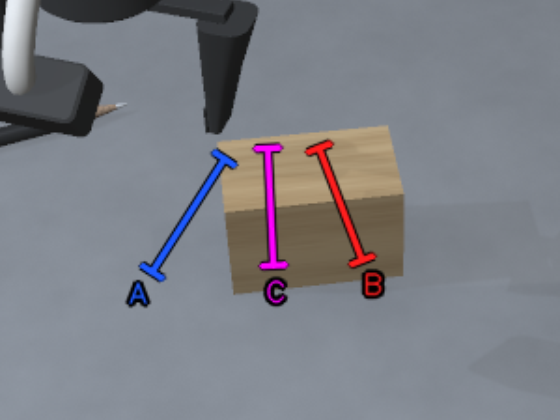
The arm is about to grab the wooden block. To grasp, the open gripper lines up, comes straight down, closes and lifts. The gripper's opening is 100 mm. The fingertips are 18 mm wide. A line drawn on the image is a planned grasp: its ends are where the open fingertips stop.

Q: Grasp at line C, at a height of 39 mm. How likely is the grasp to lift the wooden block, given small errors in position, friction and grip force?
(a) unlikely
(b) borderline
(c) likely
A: c
